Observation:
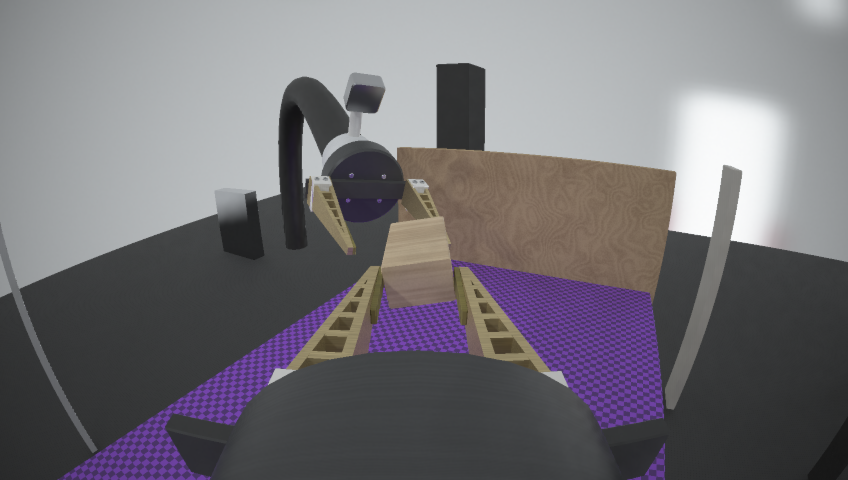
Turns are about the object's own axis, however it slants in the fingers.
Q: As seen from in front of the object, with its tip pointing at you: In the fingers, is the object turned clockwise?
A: Yes
